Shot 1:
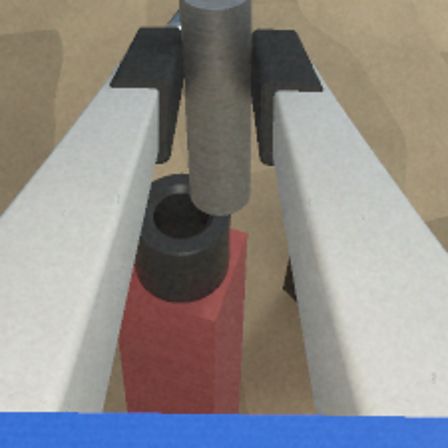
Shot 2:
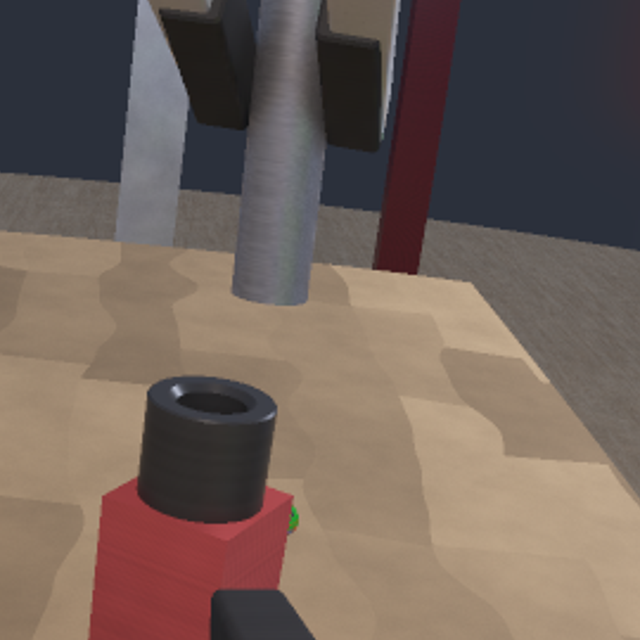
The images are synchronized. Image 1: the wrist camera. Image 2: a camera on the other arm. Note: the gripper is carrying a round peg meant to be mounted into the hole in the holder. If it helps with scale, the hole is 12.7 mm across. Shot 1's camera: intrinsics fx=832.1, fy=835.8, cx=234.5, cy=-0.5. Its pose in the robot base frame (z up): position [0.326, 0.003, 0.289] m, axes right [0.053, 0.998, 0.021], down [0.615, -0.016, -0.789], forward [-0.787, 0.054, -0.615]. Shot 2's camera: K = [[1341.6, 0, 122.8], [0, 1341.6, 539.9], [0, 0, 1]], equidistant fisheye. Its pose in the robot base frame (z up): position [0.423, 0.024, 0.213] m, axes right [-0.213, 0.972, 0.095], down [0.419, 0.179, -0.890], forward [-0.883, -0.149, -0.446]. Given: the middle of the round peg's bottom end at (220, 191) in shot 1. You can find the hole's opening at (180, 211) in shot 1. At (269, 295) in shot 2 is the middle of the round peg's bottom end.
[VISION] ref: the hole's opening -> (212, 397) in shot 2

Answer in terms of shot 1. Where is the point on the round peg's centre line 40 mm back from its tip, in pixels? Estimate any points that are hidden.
(216, 31)
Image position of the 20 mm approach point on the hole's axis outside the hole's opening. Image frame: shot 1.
(179, 152)
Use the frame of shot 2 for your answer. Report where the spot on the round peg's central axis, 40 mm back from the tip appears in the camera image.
(296, 43)
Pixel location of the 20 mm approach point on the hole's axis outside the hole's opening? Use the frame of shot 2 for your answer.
(227, 287)
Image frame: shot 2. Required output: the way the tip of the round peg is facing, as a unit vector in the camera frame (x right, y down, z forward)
[-0.08, 0.91, 0.40]
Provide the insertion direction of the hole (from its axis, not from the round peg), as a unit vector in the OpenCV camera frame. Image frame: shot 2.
[-0.10, 0.89, 0.45]
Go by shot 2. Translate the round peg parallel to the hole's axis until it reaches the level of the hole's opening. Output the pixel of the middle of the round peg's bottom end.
(249, 433)
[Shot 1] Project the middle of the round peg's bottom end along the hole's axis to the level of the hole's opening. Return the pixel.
(219, 262)
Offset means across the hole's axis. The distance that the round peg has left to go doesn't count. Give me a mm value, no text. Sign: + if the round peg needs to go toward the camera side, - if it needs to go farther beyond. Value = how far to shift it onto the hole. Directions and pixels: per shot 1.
-14
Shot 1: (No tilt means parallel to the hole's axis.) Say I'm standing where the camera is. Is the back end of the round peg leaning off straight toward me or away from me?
Away
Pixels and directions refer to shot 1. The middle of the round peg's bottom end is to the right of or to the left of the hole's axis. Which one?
right
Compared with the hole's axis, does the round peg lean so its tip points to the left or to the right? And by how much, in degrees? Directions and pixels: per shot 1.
right, 1.5 degrees
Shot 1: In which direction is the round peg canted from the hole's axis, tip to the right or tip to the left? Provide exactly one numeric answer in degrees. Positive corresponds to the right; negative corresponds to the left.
1.5
